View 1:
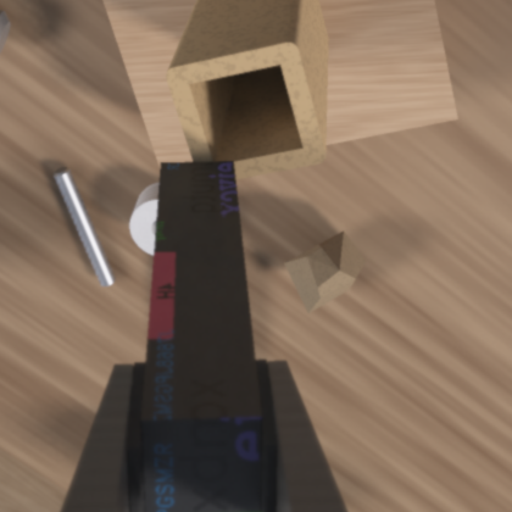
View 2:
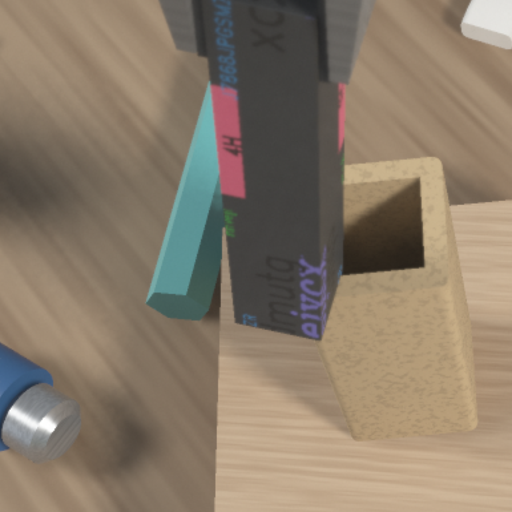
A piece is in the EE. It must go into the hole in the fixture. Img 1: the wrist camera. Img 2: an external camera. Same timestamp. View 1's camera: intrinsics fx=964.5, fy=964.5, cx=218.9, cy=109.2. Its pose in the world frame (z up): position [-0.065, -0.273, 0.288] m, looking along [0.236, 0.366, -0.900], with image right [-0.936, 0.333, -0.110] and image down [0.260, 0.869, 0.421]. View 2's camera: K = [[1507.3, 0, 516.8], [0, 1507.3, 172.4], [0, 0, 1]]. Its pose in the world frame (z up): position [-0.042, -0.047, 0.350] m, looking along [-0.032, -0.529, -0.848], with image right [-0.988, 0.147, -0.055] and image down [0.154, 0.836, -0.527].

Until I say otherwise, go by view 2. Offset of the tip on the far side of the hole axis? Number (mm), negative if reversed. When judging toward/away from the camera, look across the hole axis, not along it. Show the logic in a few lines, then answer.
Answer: View 2: tip at [289, 295], hole at [370, 226]
View 1: tip at [197, 194], hole at [246, 116]
Let g be the gap along the axis, d the offset away from view 2's camera, and s the offset to the right in view 2
s ≈ -18.2 mm
In view 2 it looks -8.3 mm out along the axis: 0.52 g + 0.86 d + 0.05 s = -8.3
In view 1 it looks 19.0 mm out along the axis: 0.44 g - 0.69 d - 0.58 s = 19.0
Solving: g = 2.9 mm, d = -10.4 mm
Answer: -10.4

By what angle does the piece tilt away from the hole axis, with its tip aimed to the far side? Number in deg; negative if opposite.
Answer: -1

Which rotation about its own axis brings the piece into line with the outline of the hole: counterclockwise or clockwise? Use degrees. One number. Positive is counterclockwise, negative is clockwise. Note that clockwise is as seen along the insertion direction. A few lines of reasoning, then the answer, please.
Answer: Across its tip, its midline runs from [247, 286] to [332, 304]
Matched to the hole, that would run from [245, 296] to [333, 294]
So it's rolled about 15° clockwise
Answer: 15

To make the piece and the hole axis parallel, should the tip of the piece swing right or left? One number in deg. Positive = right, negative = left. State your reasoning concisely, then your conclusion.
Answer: Tip at [289, 295]
50 mm back along its center line: [282, 131]
If it were straight, that would be at [231, 148]
The difference has a component of 54.0 px right
At about 6.48 px/mm, that's 54.0 / 6.48 = 8.3 mm
Its back end leans asin(8.3 / 50) = 10° that way, so its tip points left
Answer: 10
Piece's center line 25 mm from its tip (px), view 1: [198, 248]
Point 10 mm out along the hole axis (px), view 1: [242, 137]
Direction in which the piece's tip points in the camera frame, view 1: [-0.03, -0.34, 0.94]
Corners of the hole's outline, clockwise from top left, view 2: [317, 187], [420, 177], [425, 267], [318, 277]
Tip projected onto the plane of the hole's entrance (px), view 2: [292, 303]
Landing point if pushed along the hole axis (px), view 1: [199, 188]

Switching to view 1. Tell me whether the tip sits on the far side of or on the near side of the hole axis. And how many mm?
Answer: 19.9 mm to the far side

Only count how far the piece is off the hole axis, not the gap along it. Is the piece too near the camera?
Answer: No
